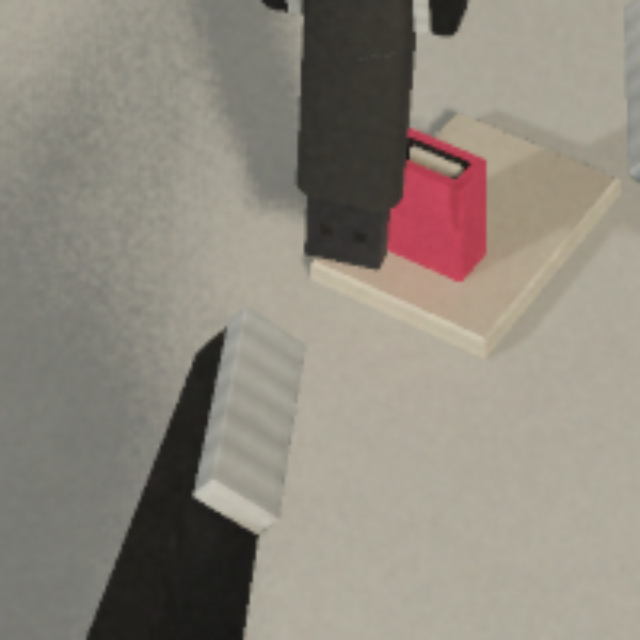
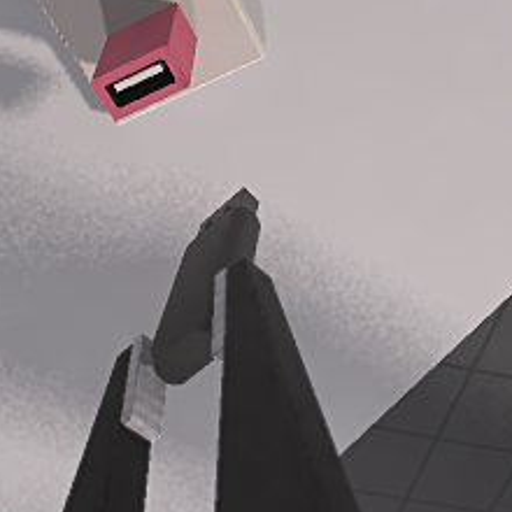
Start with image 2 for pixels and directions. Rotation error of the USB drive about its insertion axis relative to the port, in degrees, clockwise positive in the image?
-18
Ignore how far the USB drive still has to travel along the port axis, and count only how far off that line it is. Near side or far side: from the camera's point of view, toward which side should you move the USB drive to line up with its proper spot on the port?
Near side
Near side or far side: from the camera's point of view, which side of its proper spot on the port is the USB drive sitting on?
Far side
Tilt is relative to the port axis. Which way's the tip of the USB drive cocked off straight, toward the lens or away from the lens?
Away
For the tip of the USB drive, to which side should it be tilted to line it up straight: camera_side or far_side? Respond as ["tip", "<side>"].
["tip", "camera_side"]
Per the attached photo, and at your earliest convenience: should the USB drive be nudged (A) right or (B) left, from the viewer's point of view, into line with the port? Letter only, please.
B
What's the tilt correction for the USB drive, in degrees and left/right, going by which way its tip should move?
6° left
